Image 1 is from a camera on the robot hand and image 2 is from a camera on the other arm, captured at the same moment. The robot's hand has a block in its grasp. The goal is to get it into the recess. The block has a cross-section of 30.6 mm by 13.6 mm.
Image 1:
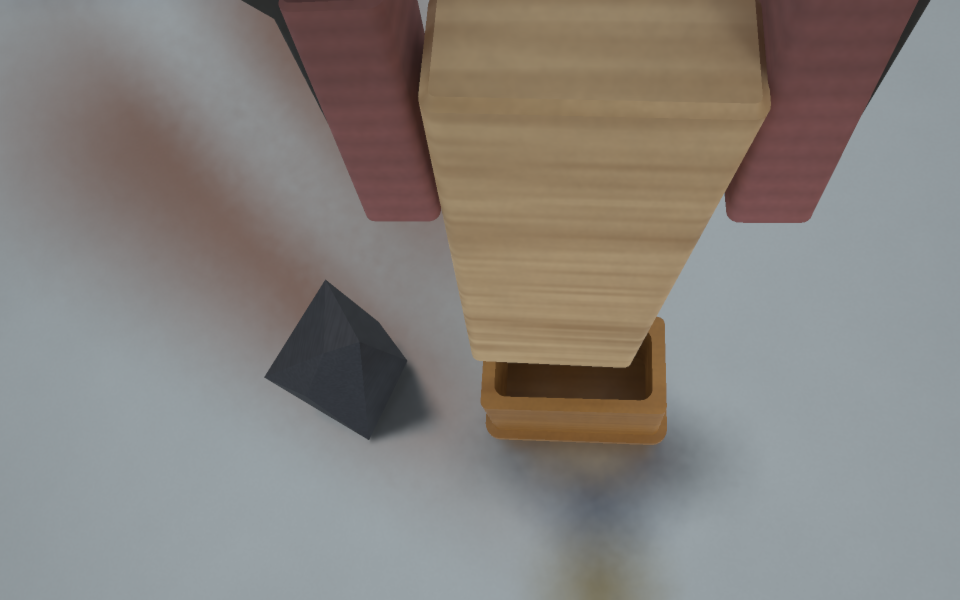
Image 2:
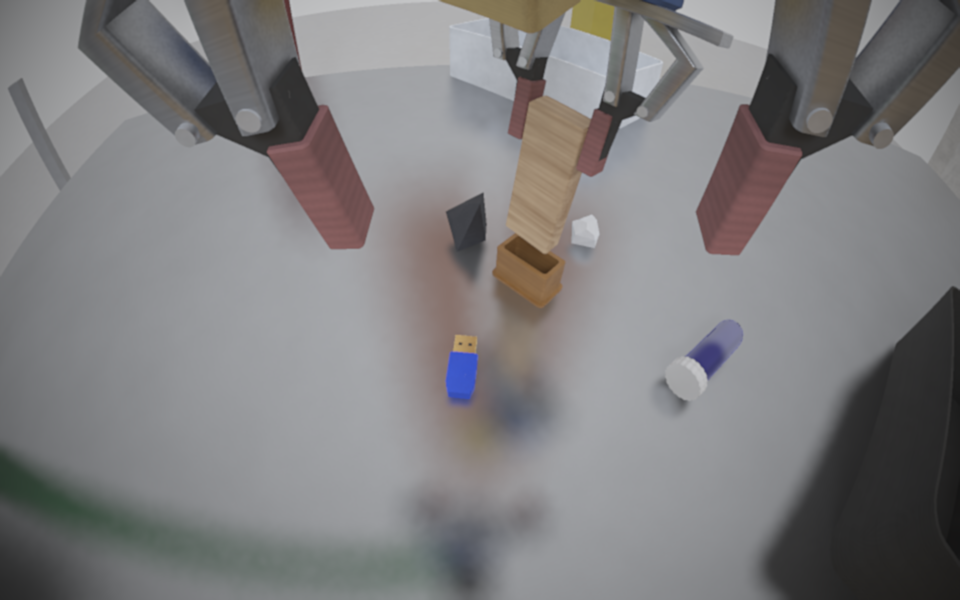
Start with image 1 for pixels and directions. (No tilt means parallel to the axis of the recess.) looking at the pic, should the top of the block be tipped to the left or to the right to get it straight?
left
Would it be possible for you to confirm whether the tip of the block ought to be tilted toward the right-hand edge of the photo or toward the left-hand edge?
It ought to be tilted toward the right-hand edge.
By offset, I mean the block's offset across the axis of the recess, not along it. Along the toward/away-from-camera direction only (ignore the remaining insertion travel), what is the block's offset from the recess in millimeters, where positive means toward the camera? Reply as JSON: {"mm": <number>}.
{"mm": -3.3}
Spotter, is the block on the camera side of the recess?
No
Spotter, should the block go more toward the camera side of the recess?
Yes
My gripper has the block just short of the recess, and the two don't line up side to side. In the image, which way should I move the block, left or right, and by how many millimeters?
Right, 3.3 mm
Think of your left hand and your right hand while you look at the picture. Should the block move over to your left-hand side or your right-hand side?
It should move over to the right-hand side.
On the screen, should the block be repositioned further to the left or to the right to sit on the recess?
It should be repositioned further to the right.
